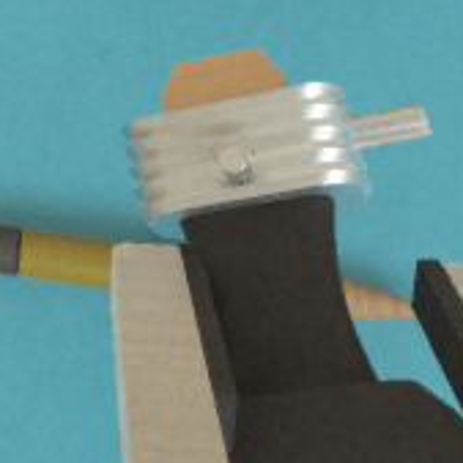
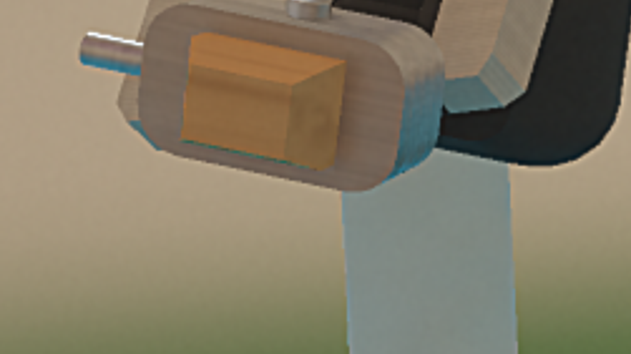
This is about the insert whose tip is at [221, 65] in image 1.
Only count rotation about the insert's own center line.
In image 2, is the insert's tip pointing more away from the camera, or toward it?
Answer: Toward
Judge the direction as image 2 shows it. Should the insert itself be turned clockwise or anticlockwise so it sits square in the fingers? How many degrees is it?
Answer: Anticlockwise, 19.8°
